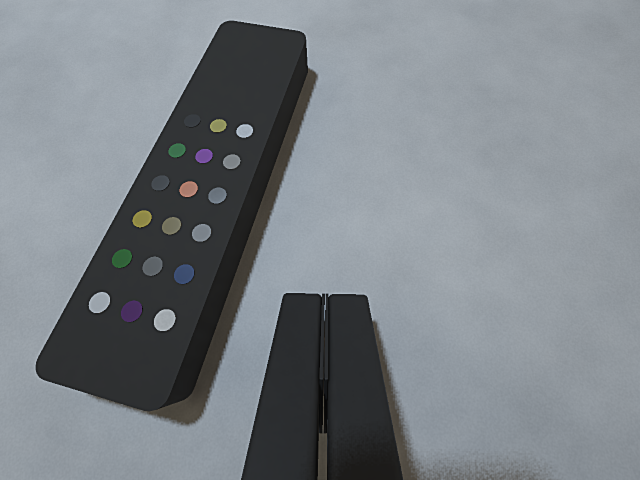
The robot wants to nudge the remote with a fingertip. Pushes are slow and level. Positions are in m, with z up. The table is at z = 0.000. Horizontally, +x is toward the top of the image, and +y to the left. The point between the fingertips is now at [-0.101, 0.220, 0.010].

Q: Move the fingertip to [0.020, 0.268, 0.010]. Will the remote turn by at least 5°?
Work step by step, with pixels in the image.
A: The push goes from [324, 317] to [226, 72].
In the image, it goes mostly up.
The center of mass is at [208, 176].
The push's line passes right of the center of mass.
Pushing up, right of the center of mass, turns it counterclockwise.
Answer: Yes

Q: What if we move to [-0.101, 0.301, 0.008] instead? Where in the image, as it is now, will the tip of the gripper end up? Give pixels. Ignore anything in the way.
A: [103, 319]

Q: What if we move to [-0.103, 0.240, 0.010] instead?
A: [267, 324]

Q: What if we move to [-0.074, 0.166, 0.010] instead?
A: [462, 245]
